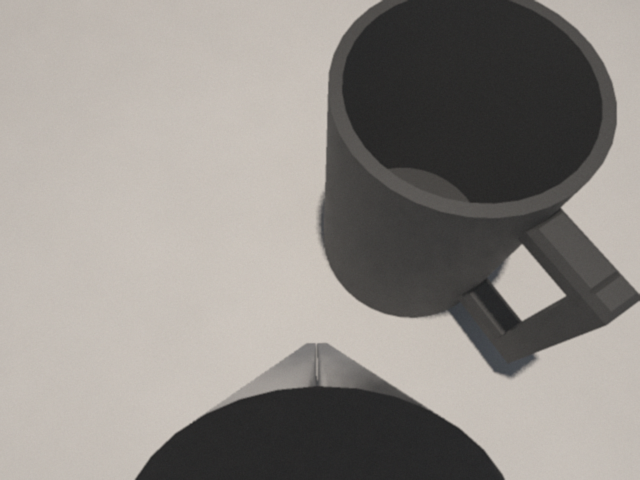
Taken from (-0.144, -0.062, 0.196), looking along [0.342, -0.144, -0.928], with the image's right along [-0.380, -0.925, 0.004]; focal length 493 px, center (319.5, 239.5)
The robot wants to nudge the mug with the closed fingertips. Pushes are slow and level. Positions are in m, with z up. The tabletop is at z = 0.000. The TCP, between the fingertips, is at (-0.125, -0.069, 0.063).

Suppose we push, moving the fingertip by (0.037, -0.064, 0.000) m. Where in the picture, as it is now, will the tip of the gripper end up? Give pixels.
(461, 164)

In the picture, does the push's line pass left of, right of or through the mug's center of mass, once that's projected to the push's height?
Through it

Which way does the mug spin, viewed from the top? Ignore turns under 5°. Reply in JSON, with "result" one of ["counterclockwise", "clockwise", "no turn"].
{"result": "no turn"}
